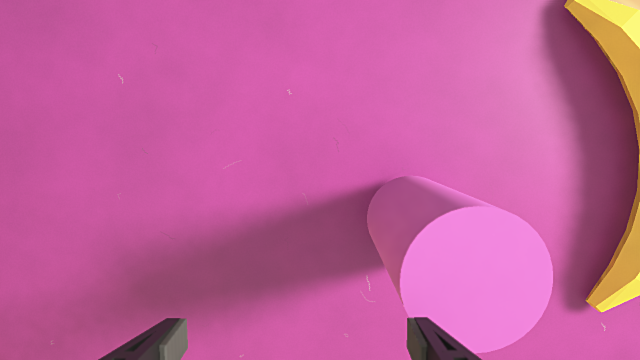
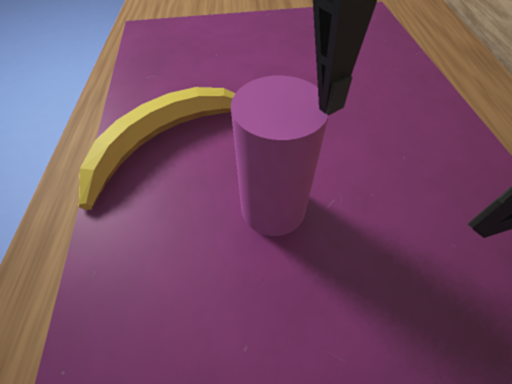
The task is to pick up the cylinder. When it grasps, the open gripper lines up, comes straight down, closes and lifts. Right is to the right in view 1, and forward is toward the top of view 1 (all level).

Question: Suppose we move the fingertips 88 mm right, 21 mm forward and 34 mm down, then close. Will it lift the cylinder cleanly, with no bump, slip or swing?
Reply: No.

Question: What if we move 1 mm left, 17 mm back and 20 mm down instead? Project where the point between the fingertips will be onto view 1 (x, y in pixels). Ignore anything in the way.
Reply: (298, 346)

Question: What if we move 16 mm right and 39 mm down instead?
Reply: (337, 288)

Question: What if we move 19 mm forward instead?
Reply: (295, 281)

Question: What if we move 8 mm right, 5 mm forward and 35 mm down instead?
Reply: (320, 280)
